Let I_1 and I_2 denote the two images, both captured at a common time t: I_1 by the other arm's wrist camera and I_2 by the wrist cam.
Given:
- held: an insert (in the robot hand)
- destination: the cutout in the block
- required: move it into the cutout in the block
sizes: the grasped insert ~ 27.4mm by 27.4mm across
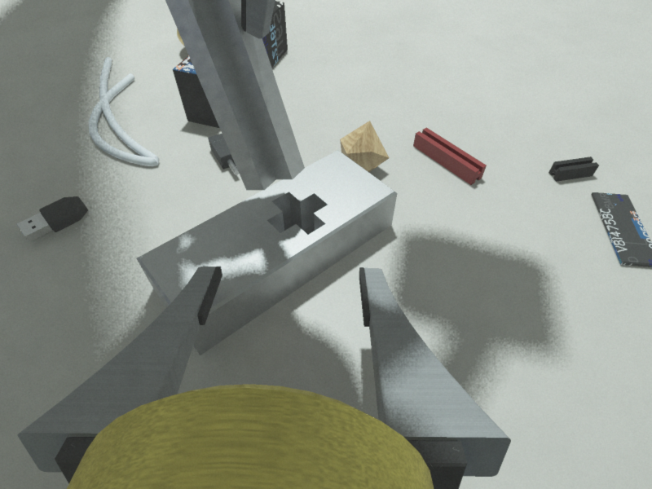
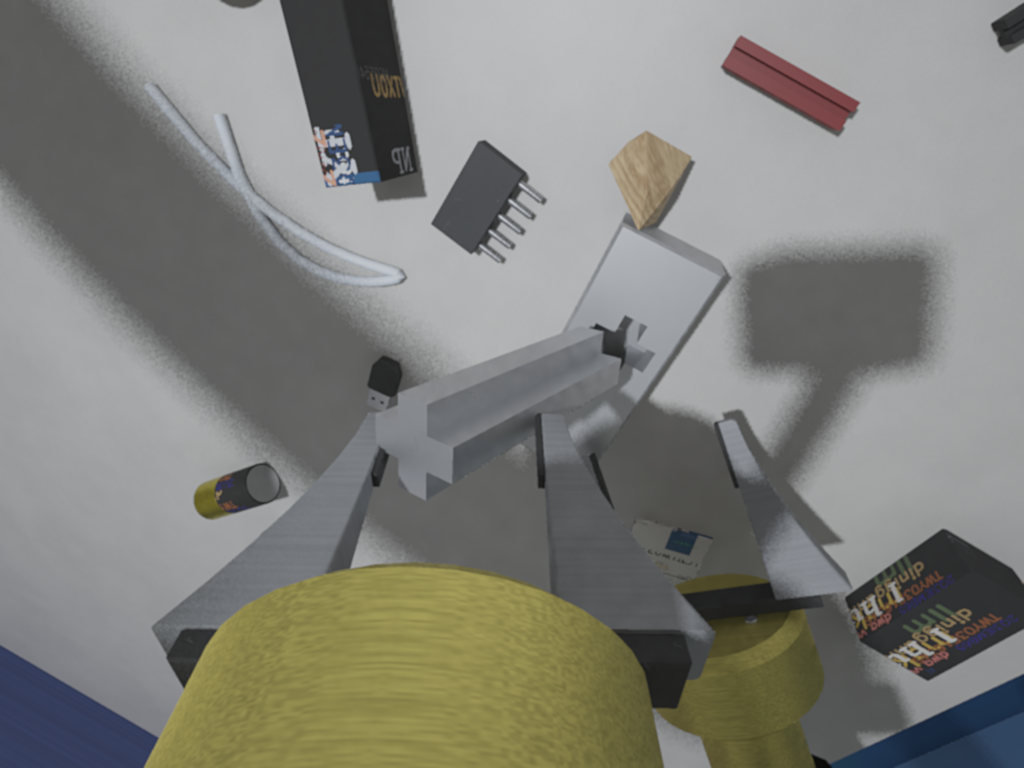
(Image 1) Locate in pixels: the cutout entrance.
[298, 212]
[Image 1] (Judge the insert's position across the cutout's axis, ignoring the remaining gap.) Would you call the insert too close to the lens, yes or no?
No
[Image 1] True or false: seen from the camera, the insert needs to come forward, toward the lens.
True
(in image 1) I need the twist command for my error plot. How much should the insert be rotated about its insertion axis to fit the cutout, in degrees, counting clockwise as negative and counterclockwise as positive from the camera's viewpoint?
-22.5°
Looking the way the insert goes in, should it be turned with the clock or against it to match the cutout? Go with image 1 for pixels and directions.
With it
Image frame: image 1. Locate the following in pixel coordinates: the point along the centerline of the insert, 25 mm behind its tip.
[252, 119]
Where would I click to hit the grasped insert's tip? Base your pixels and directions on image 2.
[587, 362]
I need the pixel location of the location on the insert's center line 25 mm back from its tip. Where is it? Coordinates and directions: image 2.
[554, 378]
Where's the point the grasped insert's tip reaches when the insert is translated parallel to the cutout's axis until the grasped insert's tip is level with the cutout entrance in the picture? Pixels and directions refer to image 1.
[277, 204]
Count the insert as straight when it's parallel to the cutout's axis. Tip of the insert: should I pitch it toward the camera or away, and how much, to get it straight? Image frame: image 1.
Away, 18.4°
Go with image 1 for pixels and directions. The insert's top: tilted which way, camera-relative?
Away from the camera.
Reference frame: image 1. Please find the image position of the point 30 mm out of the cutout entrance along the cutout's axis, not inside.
[294, 160]
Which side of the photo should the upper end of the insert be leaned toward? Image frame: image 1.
The right.
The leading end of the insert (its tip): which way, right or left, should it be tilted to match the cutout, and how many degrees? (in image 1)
Left, 13.3°
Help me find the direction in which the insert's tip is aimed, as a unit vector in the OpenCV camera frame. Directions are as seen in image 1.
[0.27, 0.80, 0.53]
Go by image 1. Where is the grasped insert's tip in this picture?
[273, 174]
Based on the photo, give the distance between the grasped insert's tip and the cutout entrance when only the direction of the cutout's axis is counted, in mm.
18.4
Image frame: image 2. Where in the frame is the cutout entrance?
[619, 348]
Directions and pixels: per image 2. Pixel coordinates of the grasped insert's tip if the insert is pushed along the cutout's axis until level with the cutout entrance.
[592, 344]
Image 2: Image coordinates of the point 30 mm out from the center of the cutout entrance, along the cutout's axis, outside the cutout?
[613, 379]
